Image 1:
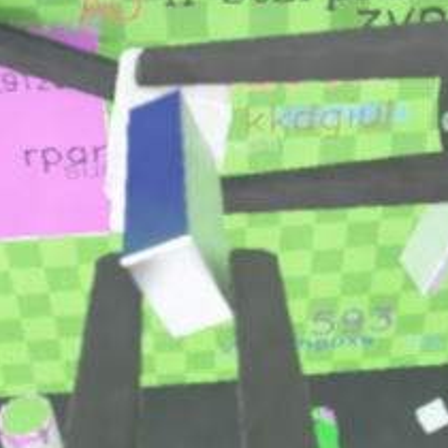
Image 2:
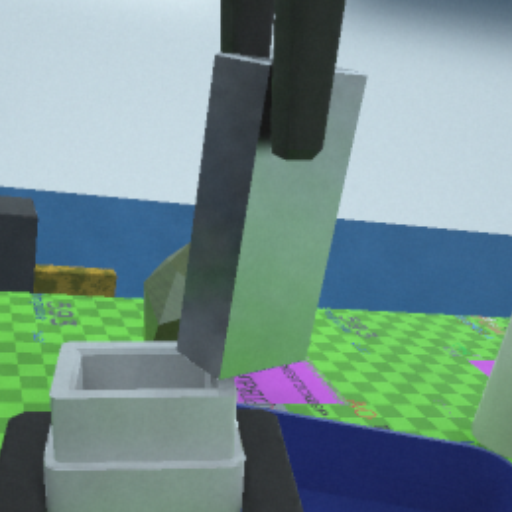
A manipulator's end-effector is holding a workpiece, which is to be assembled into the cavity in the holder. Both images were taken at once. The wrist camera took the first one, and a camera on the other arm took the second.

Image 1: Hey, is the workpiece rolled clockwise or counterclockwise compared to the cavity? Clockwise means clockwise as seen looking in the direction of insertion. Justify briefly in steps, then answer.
Across its tip, its midline runs from (147, 144) to (199, 124)
Matched to the cavity, that would run from (145, 131) to (200, 138)
So it's rolled about 33° counterclockwise
Answer: Counterclockwise

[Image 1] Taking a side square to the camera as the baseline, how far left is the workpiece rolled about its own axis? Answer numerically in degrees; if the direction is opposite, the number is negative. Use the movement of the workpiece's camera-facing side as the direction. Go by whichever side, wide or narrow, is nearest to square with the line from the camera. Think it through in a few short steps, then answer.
Across its tip, its midline runs from (147, 144) to (199, 124)
Square to the camera, that would run from (145, 136) to (201, 133)
So it's rolled about 22° left
Answer: 22

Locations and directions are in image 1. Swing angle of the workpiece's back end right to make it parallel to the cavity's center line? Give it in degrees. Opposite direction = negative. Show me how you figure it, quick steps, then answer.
Tip at (173, 134)
30 mm back along its center line: (178, 251)
If it were straight, that would be at (174, 267)
The difference has a component of 4.5 px right
At about 7.12 px/mm, that's 4.5 / 7.12 = 0.6 mm
Its back end leans asin(0.6 / 30) = 1° that way, so its tip points left
Answer: -1

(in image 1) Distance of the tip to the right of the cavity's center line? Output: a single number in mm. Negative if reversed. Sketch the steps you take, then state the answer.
Tip at (173, 134), cavity at (165, 189)
Gap along the axis ≈ 1.1 mm
Pushed straight in, it lands at (173, 131)
Its miss has a component of 7.6 px right
Scale that way ≈ 5.7 px/mm
Offset = 7.6 / 5.7 = 1.3 mm
Answer: 1.3

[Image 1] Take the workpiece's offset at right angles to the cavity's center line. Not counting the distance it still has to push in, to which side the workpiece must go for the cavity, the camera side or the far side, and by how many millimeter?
To the far side, 13.5 mm.

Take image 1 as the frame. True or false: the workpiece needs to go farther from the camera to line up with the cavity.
True

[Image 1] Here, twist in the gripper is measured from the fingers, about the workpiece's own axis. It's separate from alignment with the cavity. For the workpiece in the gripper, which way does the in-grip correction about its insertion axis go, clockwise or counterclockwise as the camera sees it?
clockwise

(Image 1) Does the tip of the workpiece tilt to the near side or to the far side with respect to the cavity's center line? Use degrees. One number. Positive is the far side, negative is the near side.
6

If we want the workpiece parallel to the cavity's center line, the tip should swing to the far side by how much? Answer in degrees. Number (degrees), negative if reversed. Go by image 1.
-6

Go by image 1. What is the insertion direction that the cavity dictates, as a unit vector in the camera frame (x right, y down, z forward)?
[-0.06, -0.70, 0.71]

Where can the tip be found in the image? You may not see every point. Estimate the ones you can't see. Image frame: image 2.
(241, 357)

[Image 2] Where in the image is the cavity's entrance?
(144, 367)

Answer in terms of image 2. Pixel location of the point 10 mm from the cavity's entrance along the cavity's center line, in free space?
(143, 298)

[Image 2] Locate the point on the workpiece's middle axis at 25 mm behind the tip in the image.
(273, 175)

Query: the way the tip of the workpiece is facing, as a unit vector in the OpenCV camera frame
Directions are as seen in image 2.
[-0.13, 0.89, 0.44]

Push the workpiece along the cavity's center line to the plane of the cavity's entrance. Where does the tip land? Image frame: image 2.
(241, 364)
